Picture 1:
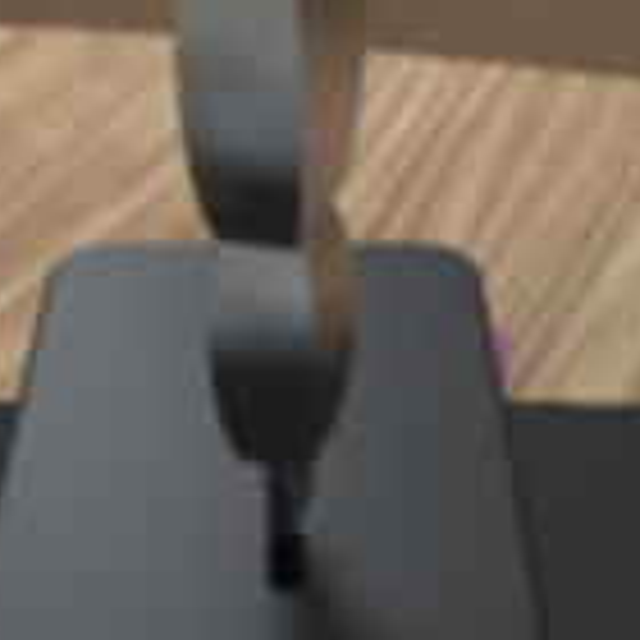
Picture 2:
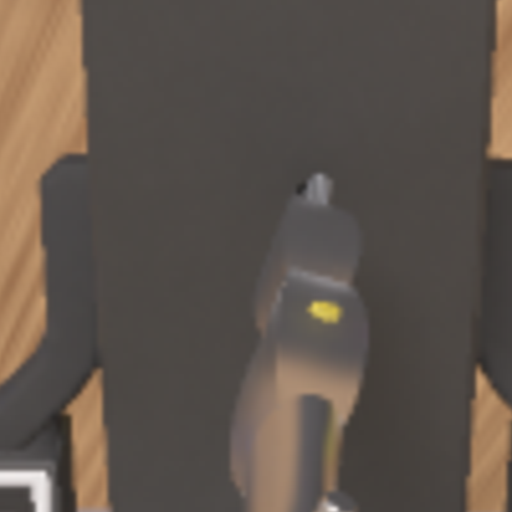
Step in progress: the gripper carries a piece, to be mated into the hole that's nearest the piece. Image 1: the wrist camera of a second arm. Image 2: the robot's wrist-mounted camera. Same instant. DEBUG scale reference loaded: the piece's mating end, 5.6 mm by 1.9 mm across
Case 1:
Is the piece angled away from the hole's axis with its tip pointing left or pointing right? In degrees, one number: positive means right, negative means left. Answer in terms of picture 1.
1
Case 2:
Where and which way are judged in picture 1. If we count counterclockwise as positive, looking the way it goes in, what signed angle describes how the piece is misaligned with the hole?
-19°
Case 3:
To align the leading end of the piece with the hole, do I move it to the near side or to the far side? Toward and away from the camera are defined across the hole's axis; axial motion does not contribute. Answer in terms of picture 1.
near side
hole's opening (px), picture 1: x=286, y=559
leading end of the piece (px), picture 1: x=290, y=511
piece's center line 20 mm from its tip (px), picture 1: x=281, y=234
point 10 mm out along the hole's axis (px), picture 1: x=286, y=431
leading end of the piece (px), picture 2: x=312, y=200
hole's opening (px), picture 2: x=309, y=213
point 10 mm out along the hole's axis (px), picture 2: x=308, y=265
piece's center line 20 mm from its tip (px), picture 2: x=304, y=310
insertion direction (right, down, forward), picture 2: [0.01, -0.51, 0.86]
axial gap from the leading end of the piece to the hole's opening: 2 mm
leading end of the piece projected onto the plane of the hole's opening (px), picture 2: x=312, y=190
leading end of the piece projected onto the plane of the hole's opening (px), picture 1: x=290, y=536
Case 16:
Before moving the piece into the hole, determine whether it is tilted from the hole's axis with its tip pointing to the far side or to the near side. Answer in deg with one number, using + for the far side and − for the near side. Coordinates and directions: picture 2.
0
